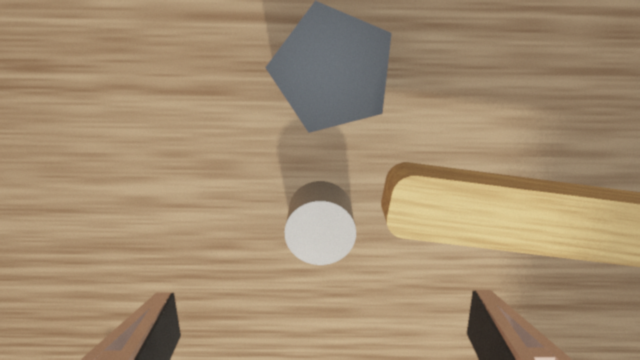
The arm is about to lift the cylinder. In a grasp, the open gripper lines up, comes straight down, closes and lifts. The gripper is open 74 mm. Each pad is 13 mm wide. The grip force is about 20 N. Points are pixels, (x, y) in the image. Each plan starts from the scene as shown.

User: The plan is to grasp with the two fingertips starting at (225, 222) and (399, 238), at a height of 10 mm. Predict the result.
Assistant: It's held firmly, and lifts cleanly.

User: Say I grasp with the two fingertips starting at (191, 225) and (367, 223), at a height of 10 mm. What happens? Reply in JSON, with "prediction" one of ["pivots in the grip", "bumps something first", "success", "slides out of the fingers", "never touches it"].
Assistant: {"prediction": "success"}

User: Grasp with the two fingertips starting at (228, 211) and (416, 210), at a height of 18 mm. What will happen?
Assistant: A finger hits the pan on the way in.

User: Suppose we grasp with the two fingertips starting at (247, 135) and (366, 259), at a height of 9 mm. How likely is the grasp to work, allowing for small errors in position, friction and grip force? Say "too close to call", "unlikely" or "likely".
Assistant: likely

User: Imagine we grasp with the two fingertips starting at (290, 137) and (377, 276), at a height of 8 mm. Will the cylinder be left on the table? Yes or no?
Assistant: No
